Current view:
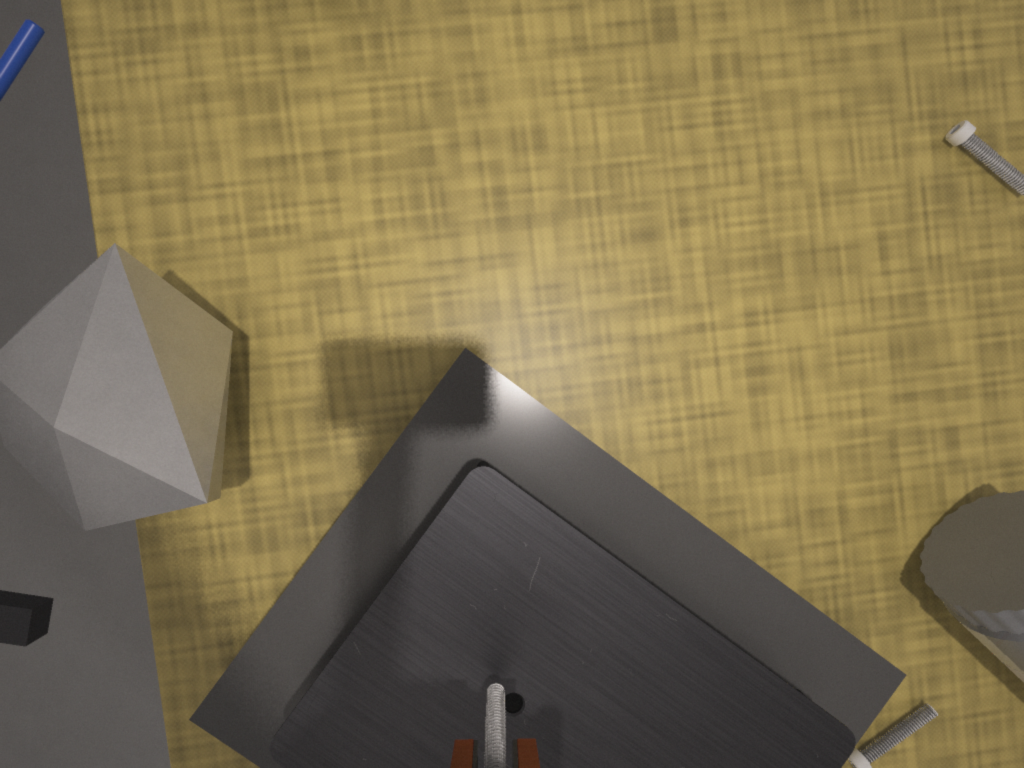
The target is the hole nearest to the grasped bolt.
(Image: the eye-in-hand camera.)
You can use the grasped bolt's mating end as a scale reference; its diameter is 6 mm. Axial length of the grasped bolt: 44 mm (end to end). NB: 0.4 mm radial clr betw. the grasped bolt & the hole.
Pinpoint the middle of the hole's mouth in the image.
(513, 704)
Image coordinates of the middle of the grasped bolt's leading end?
(495, 691)
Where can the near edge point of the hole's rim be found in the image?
(512, 694)
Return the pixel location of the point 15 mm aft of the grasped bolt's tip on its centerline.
(495, 724)
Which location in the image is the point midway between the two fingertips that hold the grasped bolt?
(495, 765)
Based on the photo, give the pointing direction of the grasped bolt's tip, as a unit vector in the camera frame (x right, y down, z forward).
[-0.03, -0.07, 1.00]
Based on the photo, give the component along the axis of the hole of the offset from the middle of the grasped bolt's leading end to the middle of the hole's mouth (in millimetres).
6.8
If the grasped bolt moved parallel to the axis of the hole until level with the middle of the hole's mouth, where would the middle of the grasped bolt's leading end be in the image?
(495, 679)
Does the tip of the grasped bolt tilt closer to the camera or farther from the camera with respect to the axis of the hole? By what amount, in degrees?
3° closer
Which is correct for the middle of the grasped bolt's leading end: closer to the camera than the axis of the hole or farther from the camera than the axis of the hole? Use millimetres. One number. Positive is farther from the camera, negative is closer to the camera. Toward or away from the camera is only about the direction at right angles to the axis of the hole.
-9.1
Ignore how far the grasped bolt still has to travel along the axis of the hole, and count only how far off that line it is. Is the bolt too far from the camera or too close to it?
Too close to the camera, by 9.1 mm.
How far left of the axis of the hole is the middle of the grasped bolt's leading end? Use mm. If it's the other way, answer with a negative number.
5.5
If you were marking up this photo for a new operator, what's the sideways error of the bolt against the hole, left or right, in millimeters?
Left, 5.5 mm
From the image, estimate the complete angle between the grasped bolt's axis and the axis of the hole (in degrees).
3
